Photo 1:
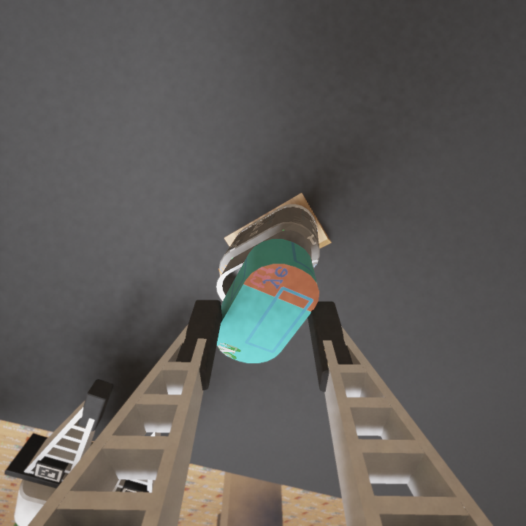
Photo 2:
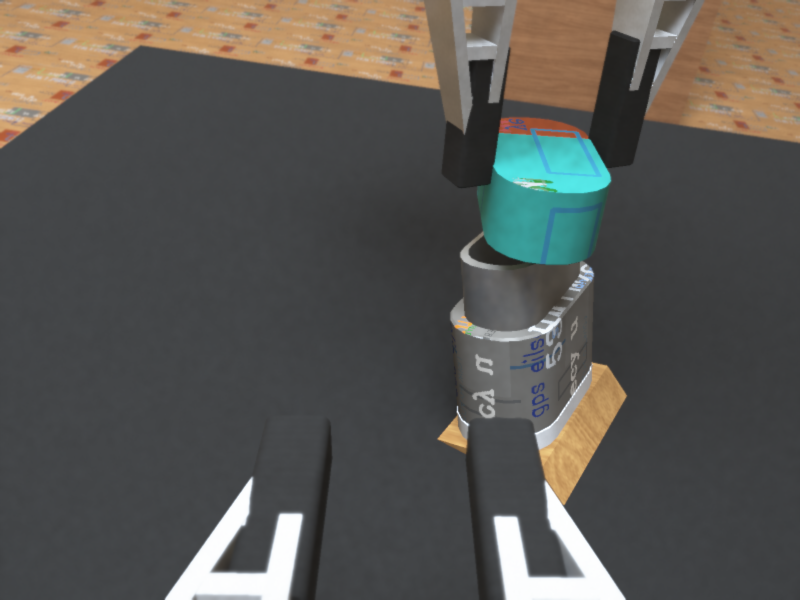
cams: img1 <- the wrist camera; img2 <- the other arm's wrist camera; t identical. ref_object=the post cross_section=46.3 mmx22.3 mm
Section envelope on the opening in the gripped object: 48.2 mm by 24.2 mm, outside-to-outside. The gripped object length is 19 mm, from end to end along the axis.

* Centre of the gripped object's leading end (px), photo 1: (264, 289)
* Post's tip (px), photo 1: (262, 279)
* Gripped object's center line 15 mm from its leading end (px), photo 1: (264, 312)
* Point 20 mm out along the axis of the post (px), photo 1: (255, 302)
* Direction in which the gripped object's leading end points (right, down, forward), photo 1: [0.01, -0.52, 0.85]
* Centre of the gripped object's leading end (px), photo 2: (532, 218)
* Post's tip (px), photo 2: (522, 233)
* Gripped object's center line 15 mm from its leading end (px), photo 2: (541, 165)
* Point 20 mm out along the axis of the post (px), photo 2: (520, 163)
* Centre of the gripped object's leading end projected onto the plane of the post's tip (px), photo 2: (532, 235)
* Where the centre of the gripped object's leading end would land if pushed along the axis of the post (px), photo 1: (266, 284)
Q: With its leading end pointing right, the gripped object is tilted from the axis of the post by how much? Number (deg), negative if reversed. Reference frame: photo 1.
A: -8.4
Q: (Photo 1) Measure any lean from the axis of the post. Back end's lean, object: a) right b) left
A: a
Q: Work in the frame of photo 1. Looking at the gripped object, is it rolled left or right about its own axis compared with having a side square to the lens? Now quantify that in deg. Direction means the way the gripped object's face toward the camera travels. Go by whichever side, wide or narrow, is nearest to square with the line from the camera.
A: Right, 26.1°
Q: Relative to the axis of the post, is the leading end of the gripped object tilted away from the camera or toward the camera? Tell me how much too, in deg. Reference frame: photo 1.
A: Toward, 6.2°
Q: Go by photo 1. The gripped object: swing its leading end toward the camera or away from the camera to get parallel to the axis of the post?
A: Away
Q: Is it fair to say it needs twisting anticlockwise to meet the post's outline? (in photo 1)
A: No
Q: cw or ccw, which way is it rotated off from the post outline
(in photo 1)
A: ccw
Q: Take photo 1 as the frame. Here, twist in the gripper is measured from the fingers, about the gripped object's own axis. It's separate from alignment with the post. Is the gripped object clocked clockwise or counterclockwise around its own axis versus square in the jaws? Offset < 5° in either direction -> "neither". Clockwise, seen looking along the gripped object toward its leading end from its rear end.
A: Clockwise
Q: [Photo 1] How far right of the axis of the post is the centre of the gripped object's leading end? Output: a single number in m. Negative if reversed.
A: 0.0021
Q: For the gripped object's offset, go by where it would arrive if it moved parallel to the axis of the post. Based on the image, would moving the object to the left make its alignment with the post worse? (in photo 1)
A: No
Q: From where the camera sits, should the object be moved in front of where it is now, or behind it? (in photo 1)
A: in front
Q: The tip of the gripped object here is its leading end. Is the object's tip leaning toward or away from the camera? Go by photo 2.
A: It's leaning away from the camera.
